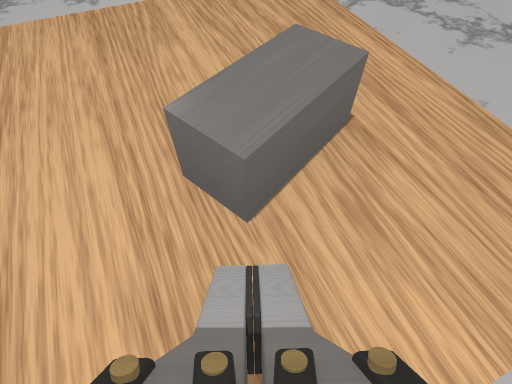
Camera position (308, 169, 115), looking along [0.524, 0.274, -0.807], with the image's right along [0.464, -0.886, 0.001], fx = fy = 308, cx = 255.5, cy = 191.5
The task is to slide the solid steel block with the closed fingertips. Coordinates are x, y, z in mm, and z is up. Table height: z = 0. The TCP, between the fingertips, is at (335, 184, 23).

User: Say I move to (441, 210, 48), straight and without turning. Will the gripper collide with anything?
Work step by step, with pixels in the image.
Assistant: Path of the gripper's tip: (252, 290) to (313, 28)
Height above the table: 23 mm to 48 mm
After 34 mm, a finger hits the solid steel block at (245, 164).
Answer: Yes

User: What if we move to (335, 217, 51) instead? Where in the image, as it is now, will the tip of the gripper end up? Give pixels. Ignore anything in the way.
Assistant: (138, 194)

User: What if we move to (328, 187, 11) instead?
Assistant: (235, 318)
